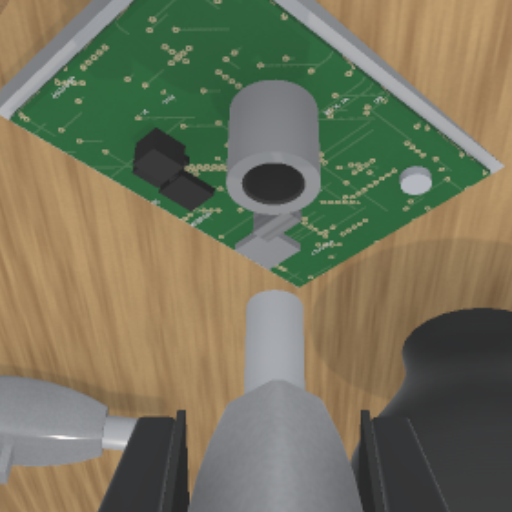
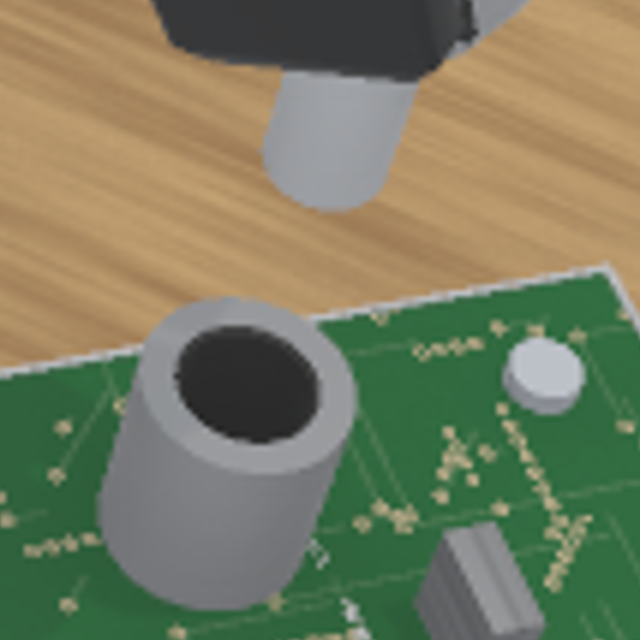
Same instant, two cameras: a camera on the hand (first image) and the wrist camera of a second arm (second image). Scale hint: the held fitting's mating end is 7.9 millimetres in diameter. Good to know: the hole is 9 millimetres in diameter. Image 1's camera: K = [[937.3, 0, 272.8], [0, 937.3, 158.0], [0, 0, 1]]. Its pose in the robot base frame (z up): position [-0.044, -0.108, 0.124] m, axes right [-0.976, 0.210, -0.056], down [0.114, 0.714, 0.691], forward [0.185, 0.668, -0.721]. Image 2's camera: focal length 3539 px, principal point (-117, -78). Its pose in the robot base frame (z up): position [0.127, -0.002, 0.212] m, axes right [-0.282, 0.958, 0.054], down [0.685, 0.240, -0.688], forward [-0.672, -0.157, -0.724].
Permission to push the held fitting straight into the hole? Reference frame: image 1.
Yes. It's lined up and straight, so slide it straight in.
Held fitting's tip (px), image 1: (274, 305)
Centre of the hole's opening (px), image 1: (273, 184)
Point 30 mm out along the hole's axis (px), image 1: (273, 352)
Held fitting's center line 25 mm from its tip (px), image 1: (274, 478)
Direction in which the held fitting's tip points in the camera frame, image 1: [0.00, -0.73, 0.69]
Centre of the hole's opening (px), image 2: (247, 383)
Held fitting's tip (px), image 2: (322, 164)
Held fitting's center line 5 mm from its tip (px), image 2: (340, 112)
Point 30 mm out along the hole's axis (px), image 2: (346, 85)
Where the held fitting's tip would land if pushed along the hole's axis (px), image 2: (250, 382)
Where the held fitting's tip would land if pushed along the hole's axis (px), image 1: (274, 184)
